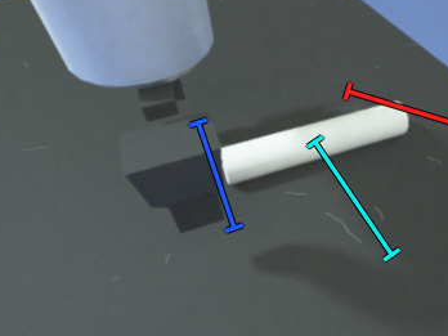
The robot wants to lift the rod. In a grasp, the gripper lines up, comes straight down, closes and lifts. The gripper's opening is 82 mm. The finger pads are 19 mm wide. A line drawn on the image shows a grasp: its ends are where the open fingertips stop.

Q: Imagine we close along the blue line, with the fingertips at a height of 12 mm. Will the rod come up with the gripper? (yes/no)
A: yes
